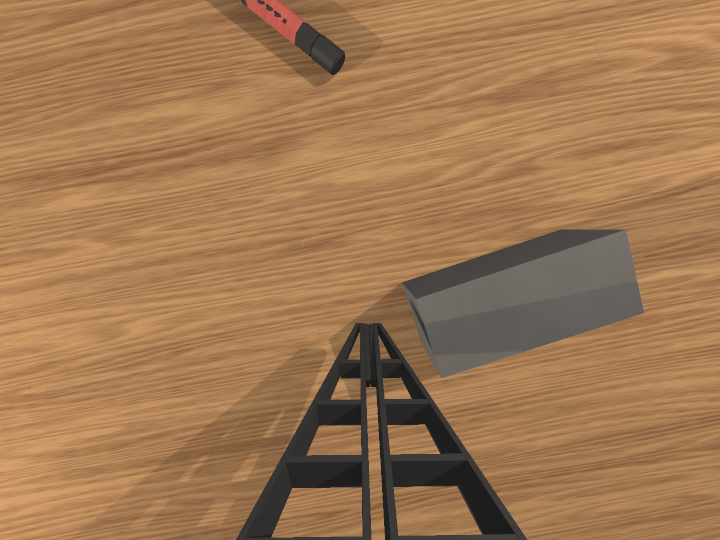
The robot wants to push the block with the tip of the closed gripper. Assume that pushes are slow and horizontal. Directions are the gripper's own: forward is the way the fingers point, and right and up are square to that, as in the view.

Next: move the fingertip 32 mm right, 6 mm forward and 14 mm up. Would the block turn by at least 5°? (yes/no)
yes

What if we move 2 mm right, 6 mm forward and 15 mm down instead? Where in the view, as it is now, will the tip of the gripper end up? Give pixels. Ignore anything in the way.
(370, 341)
